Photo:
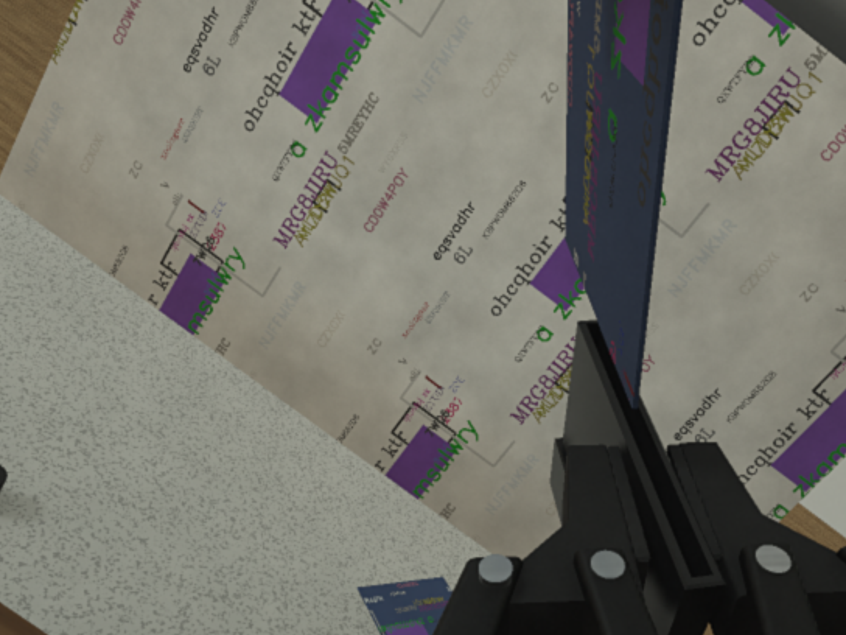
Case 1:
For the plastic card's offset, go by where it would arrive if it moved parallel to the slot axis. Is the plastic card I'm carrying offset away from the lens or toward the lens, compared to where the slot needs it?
It's offset away from the lens.

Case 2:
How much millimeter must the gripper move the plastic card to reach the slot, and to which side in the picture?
10.8 mm to the right

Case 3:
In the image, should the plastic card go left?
No

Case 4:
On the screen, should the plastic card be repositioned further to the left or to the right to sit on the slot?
It should be repositioned further to the right.

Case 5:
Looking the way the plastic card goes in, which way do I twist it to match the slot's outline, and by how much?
Counterclockwise, 2°

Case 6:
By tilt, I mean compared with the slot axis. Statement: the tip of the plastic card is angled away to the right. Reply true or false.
true
